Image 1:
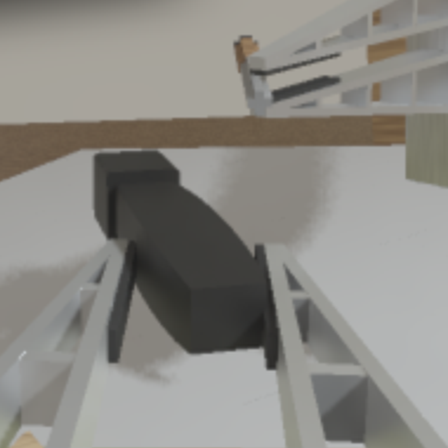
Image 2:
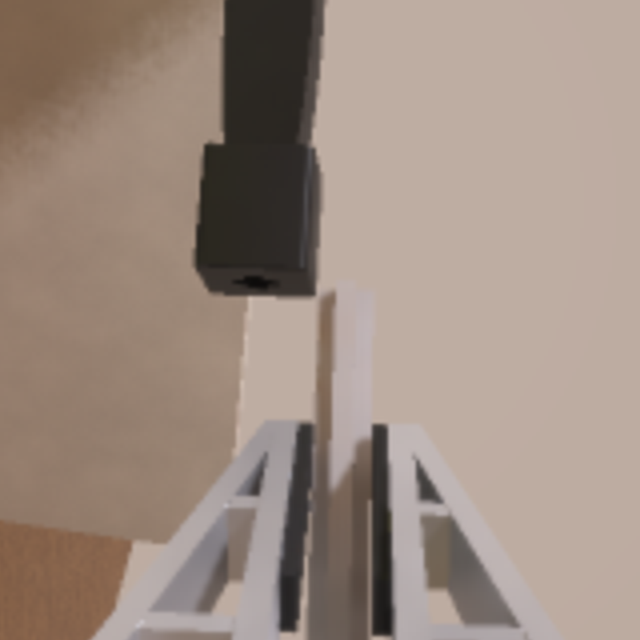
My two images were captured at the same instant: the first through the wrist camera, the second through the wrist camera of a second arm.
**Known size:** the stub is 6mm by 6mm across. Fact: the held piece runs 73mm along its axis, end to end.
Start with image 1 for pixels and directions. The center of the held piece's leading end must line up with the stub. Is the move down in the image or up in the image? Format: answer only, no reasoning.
up
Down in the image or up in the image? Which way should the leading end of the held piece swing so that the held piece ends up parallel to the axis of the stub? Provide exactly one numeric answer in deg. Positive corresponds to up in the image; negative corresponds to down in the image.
3
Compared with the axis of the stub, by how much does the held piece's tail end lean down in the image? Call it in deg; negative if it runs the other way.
-3
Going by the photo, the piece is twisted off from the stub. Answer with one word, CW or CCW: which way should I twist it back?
CCW
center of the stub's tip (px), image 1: [259, 103]
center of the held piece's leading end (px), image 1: [126, 184]
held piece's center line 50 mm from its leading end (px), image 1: [186, 262]
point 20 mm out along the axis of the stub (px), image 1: [264, 123]
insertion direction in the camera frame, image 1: [0.10, -0.24, 0.97]
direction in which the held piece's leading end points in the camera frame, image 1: [-0.19, -0.19, 0.96]
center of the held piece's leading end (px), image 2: [256, 282]
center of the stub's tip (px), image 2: [346, 295]
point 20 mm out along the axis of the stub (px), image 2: [349, 151]
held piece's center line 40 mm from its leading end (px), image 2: [275, 17]
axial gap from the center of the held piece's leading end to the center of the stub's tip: 21 mm
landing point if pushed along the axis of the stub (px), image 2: [247, 418]
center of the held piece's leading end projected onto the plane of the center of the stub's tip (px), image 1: [134, 158]
